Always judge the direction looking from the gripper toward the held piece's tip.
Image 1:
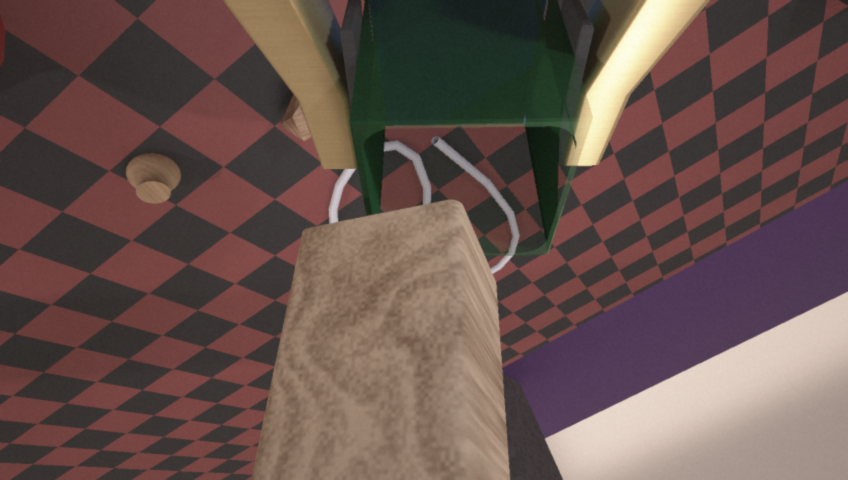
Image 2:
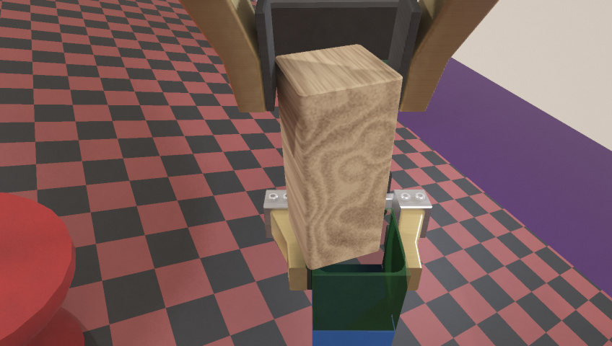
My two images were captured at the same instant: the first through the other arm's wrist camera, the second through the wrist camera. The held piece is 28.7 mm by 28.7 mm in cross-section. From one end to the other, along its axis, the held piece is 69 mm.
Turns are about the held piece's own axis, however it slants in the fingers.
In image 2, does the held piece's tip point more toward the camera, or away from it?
away

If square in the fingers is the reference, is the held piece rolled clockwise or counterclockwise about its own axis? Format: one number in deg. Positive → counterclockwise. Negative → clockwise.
18

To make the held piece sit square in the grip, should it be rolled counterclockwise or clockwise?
clockwise
